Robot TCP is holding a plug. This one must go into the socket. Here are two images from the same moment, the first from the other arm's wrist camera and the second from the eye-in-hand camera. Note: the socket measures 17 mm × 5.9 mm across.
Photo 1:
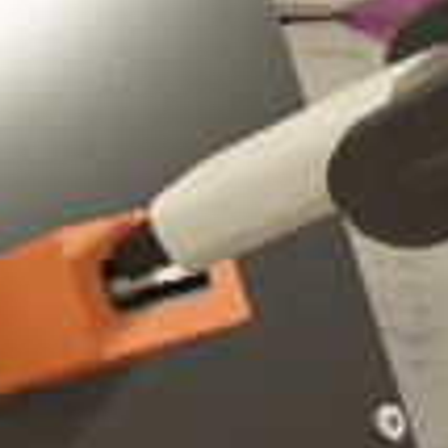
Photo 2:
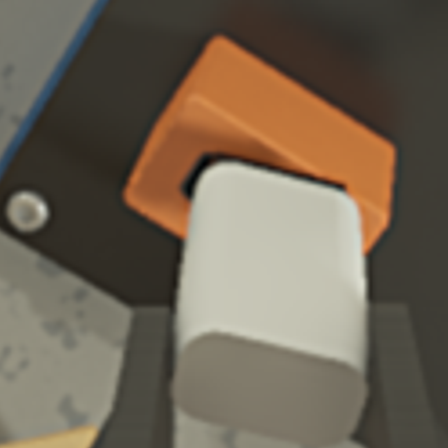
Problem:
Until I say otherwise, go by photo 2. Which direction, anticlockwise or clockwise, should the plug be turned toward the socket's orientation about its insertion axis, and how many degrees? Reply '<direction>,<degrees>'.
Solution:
clockwise,17
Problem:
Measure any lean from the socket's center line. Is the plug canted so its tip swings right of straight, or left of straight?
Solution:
Left
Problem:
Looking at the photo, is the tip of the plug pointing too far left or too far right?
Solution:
It's pointing too far left.
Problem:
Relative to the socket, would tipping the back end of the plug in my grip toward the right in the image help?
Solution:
No
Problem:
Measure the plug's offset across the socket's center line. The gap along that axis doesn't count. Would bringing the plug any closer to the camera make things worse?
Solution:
Yes
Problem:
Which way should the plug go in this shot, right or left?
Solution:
It should go left.
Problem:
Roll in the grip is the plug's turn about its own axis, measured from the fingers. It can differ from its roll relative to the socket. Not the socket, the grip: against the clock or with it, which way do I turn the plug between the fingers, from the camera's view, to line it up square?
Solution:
against
